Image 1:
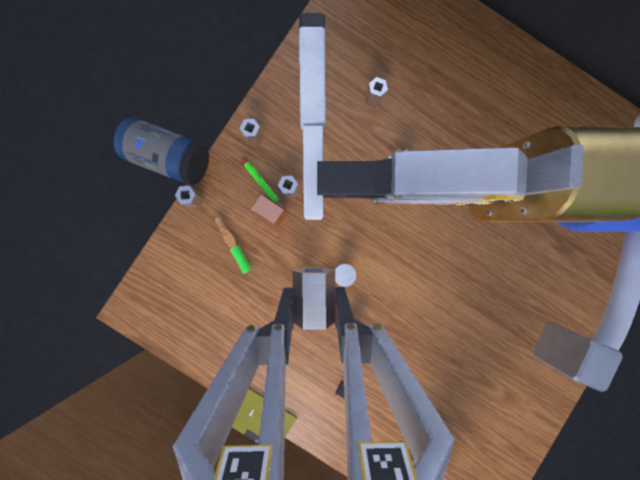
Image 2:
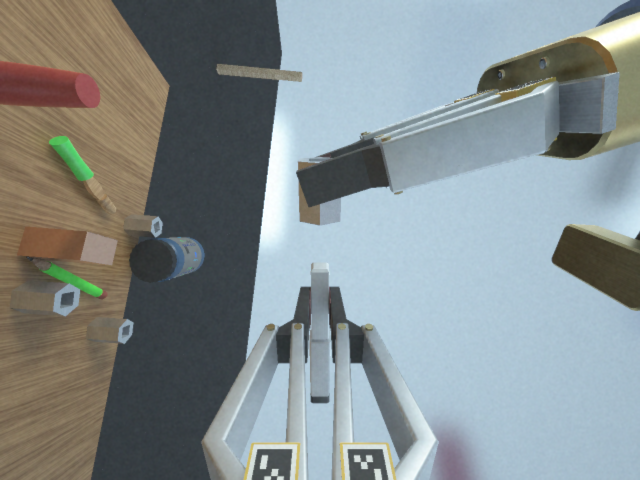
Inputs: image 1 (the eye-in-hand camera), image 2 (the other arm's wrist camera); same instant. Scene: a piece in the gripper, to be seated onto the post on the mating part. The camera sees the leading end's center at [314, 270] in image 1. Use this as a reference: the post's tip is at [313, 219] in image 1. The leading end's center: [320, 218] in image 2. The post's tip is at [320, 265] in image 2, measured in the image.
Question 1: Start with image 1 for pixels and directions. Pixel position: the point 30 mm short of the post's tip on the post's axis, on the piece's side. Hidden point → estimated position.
[313, 263]
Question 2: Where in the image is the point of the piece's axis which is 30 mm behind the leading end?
[314, 313]
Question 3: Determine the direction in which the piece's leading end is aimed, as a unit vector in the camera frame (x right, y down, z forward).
[-0.01, -1.00, -0.06]
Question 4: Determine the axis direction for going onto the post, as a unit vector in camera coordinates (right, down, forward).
[-0.01, -1.00, -0.06]
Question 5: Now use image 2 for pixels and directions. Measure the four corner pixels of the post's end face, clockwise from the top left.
[312, 262], [327, 262], [327, 269], [312, 269]
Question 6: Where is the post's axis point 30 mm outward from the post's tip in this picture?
[320, 225]
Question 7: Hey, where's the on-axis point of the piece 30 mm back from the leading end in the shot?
[320, 171]
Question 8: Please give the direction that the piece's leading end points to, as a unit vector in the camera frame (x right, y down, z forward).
[0.00, 0.92, 0.39]
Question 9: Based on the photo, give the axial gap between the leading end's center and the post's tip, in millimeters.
35 mm
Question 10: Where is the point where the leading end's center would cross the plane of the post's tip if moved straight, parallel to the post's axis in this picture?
[320, 265]
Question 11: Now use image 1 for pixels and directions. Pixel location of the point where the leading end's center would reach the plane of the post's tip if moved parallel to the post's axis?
[313, 219]
